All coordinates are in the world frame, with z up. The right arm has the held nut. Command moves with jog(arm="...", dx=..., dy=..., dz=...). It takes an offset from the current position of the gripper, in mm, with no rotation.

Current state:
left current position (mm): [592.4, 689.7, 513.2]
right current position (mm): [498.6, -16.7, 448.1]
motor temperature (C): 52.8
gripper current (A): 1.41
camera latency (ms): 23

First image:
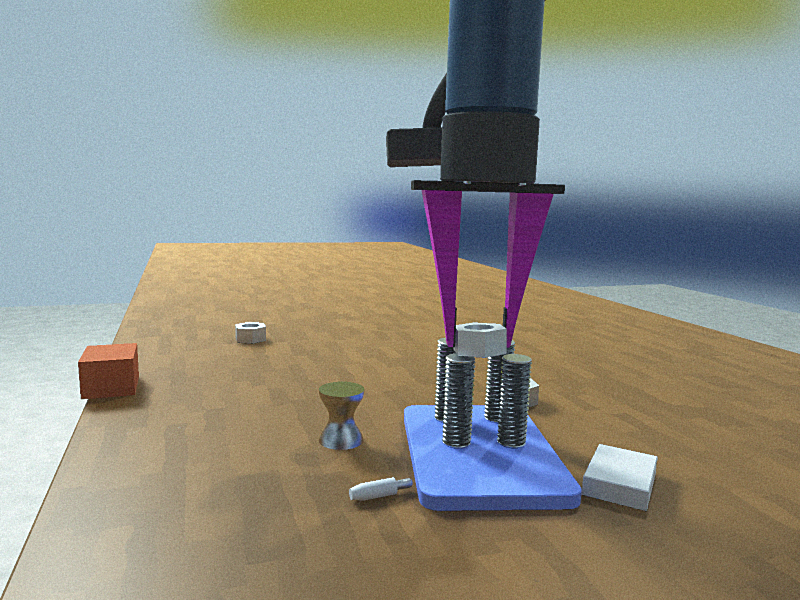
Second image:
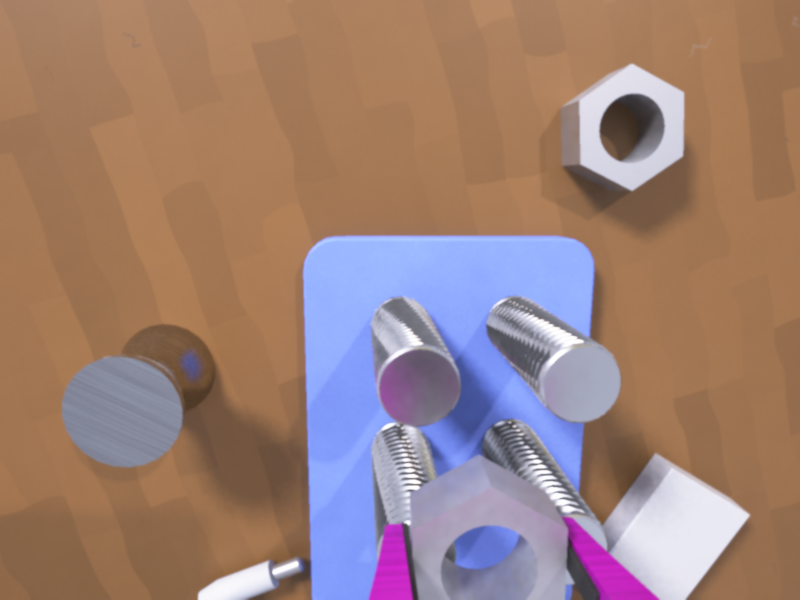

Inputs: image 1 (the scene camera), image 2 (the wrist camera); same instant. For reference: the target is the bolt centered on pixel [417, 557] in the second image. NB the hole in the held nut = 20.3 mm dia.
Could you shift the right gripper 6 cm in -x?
jog(arm="right", dx=-60.0, dy=0.0, dz=0.0)
